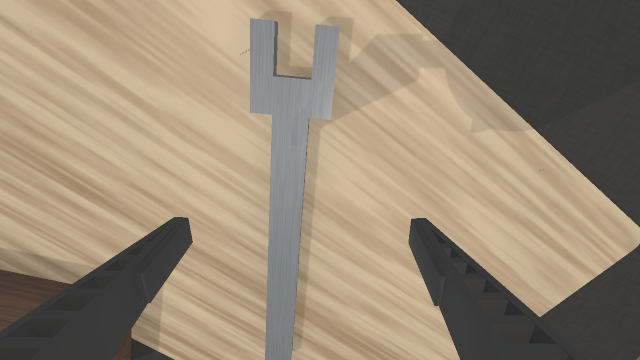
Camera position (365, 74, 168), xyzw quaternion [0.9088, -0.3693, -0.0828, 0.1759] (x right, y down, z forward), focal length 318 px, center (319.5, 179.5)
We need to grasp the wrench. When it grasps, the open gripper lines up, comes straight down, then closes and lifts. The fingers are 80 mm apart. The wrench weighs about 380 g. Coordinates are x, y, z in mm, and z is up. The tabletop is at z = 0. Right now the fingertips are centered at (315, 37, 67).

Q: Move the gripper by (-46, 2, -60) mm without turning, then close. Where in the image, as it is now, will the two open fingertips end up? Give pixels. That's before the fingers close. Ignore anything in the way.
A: (181, 220) and (319, 221)

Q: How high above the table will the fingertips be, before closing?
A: 7 mm

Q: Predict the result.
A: It's held firmly, and lifts cleanly.
